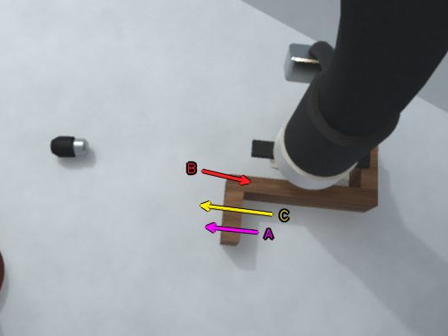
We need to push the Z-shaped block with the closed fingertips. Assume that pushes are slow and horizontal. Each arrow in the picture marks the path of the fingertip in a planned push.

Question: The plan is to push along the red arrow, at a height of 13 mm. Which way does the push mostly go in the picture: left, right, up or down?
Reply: right

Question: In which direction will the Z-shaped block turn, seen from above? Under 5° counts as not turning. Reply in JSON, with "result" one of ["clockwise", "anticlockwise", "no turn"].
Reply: {"result": "no turn"}
